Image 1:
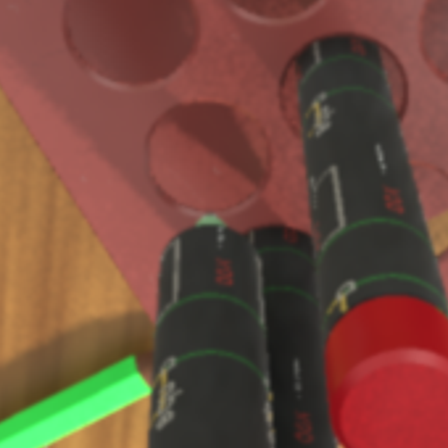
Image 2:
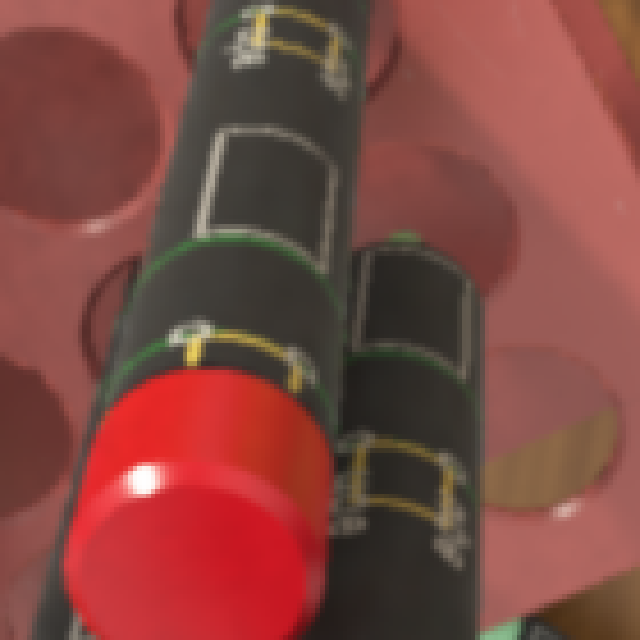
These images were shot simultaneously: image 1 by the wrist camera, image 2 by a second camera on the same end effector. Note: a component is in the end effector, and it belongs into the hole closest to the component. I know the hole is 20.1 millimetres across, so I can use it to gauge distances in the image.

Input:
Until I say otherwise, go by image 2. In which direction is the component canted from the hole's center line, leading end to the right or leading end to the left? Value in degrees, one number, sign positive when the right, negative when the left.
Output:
+1
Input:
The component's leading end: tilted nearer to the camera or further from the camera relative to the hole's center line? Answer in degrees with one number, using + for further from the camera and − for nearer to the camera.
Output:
+1
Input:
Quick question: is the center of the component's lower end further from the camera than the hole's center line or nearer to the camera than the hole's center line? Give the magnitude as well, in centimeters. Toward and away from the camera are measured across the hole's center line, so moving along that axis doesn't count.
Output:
0.55 cm nearer
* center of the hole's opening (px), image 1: [208, 159]
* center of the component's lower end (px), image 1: [210, 216]
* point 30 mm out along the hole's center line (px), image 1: [204, 235]
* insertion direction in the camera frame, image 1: [-0.11, -0.48, 0.87]
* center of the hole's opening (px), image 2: [412, 239]
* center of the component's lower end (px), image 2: [406, 235]
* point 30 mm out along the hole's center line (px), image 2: [408, 378]
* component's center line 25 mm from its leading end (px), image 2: [396, 350]
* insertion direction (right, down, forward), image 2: [-0.09, -0.46, 0.88]
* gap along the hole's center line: 1.11 cm
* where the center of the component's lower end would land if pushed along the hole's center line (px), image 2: [408, 189]
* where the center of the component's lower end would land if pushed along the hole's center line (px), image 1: [211, 189]
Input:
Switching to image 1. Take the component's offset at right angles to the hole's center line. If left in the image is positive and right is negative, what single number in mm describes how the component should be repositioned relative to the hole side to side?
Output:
+0.8 mm
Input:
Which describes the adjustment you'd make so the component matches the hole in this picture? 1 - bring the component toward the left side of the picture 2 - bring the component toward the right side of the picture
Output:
1
